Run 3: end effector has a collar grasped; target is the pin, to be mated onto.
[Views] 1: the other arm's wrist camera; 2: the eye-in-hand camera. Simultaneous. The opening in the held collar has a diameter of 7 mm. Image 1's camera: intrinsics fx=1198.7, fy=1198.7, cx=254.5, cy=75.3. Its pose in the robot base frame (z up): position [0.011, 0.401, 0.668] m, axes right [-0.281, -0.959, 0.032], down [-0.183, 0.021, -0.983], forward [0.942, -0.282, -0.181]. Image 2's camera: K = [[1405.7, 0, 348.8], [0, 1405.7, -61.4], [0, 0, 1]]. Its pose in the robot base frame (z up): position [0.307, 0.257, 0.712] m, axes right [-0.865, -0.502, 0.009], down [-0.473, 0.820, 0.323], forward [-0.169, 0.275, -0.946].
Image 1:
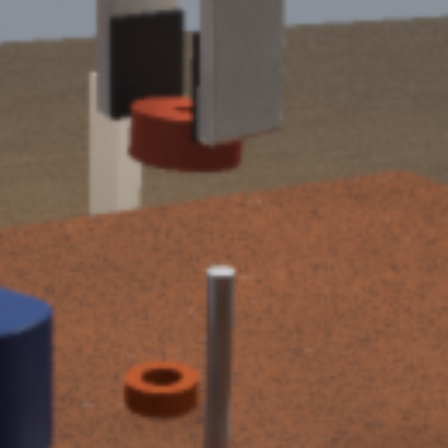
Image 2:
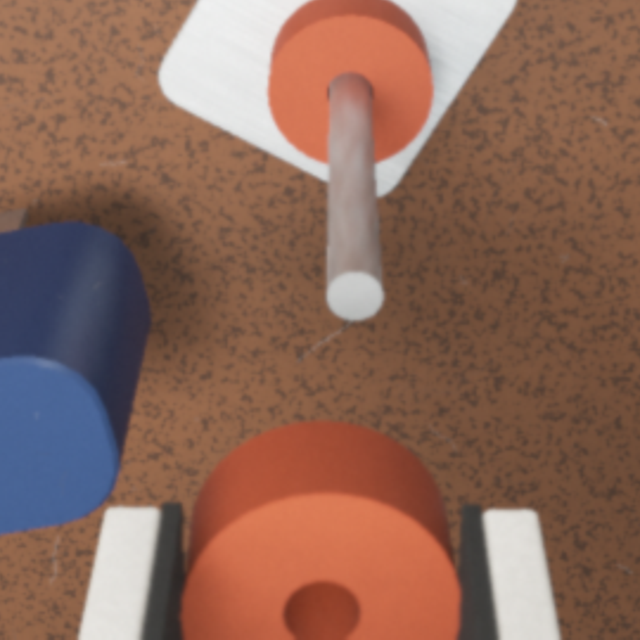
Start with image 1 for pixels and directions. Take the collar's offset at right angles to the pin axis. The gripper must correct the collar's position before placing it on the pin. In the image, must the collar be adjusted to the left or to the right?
To the right
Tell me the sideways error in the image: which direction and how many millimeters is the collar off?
Left, 9 mm
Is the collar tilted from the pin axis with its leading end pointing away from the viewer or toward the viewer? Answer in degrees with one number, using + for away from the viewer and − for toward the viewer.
-1
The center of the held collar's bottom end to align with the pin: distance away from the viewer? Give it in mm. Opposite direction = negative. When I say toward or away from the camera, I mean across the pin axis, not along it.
3
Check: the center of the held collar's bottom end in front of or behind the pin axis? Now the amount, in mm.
3 mm in front
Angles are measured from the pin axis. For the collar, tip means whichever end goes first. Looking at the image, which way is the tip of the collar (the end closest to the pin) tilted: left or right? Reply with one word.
left
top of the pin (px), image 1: (221, 271)
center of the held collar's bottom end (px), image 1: (184, 158)
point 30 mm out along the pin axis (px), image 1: (224, 142)
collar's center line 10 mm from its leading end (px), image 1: (188, 113)
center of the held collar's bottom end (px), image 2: (319, 531)
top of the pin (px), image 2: (354, 296)
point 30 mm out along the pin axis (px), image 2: (359, 479)
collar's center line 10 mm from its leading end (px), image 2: (321, 606)
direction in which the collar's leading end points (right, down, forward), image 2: [-0.04, -0.27, 0.96]
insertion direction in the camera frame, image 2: [-0.01, -0.32, 0.95]
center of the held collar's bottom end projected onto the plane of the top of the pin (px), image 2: (321, 361)
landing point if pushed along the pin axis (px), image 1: (182, 275)
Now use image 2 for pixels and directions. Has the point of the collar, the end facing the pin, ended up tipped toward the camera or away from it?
Away from it
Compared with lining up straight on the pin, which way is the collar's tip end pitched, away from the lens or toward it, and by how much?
Away from the lens, 3°
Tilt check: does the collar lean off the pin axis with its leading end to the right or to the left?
left
